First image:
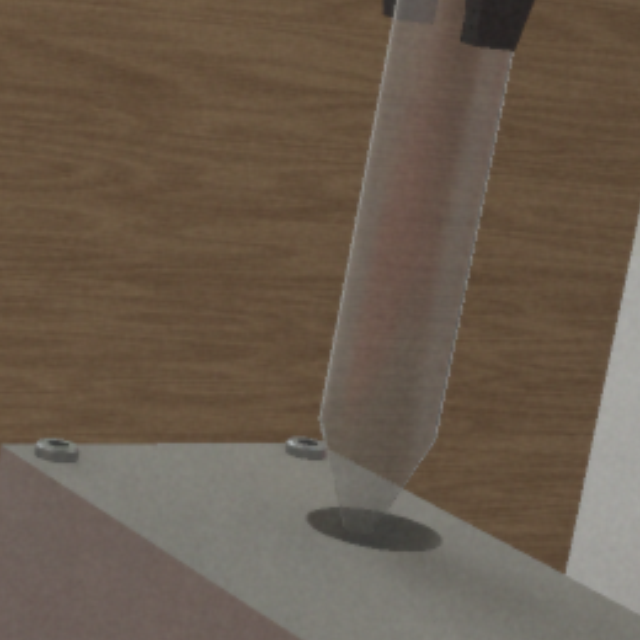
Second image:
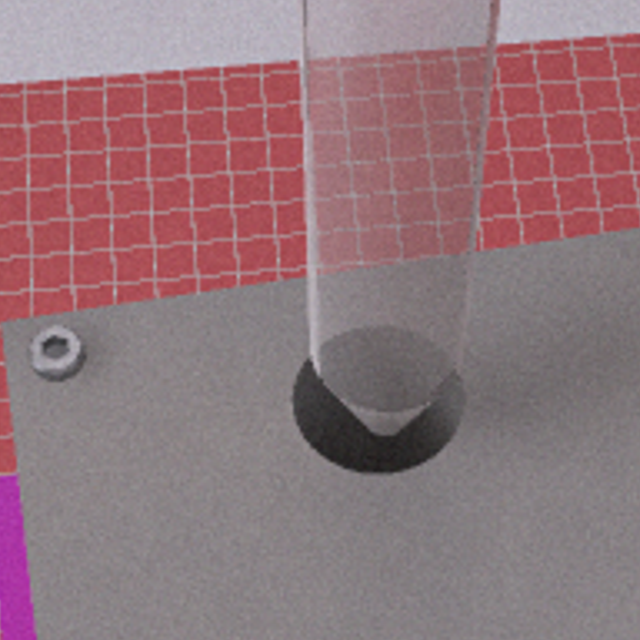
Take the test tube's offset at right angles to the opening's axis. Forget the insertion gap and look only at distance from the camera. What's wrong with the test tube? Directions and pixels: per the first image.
Too close to the camera.
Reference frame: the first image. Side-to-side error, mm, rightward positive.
-2 mm
